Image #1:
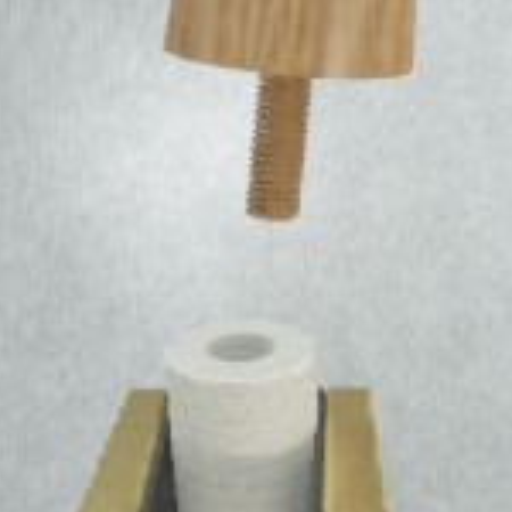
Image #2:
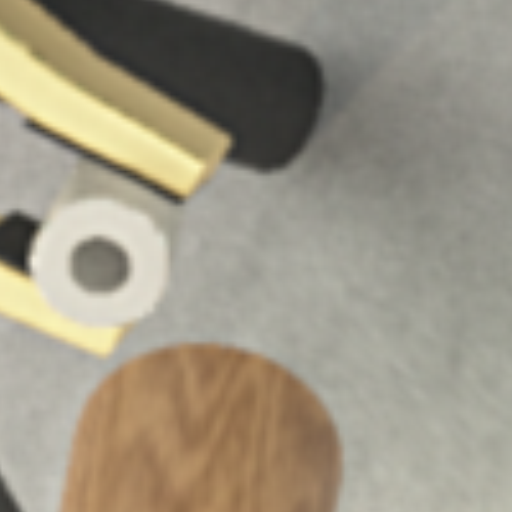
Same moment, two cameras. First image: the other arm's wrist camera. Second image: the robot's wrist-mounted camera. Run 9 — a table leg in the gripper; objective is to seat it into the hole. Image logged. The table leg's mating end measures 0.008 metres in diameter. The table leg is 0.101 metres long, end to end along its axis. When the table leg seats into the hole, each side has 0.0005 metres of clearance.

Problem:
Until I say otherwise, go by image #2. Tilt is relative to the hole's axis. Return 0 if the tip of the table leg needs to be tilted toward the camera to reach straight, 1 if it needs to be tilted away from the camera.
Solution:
1

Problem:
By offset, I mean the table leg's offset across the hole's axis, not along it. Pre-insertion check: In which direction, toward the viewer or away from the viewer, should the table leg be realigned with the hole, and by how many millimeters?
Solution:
Toward the viewer, 7.0 mm

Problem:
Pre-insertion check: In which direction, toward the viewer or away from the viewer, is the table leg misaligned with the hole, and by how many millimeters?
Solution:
Away from the viewer, 7.0 mm

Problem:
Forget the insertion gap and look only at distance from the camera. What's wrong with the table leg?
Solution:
Too far from the camera.

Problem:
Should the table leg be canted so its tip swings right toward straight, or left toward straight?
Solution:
Left

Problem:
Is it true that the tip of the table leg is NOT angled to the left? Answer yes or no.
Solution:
yes

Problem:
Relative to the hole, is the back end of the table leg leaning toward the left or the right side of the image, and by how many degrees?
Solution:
Toward the left side, 1.9 degrees

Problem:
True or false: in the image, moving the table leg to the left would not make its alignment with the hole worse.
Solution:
True

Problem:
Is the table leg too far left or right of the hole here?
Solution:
right

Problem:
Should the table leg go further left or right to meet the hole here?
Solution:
left
